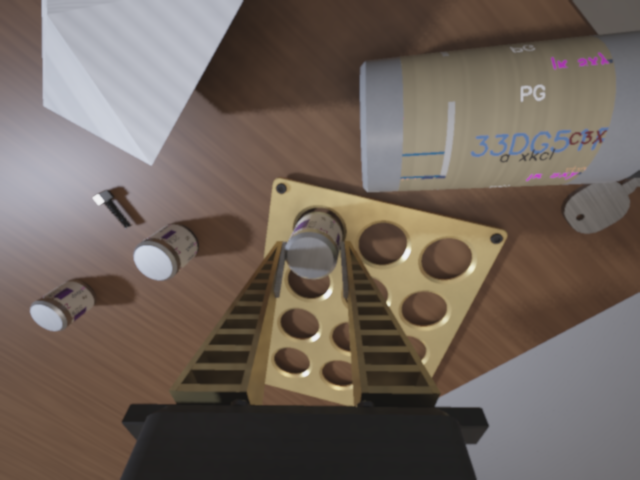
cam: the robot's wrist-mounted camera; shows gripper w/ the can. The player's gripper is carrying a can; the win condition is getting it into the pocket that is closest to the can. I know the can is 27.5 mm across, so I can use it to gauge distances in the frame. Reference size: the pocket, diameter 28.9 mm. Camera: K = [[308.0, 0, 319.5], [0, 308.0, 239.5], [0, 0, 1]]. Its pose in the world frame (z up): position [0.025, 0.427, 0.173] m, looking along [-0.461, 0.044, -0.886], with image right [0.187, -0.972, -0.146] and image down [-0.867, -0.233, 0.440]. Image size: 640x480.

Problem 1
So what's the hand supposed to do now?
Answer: It's lined up and straight, so slide it straight in.
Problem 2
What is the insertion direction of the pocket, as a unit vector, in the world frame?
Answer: [0.00, 0.00, -1.00]
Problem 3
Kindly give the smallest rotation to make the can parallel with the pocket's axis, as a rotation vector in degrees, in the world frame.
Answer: [0, 0, 0]
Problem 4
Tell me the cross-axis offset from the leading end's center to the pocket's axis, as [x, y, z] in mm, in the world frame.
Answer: [0.0, 0.3, 0.0]
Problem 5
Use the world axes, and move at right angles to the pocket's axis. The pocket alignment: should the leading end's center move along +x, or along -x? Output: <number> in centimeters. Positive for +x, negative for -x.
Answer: 0.00
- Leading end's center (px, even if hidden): (319, 232)
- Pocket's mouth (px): (319, 230)
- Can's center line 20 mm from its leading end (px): (313, 248)
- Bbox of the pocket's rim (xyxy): [295, 208, 343, 251]
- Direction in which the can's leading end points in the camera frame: [0.15, -0.44, 0.89]
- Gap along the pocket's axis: 0.24 cm
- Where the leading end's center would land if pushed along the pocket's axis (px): (319, 230)
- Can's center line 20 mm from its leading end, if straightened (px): (313, 248)
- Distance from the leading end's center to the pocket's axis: 0.03 cm
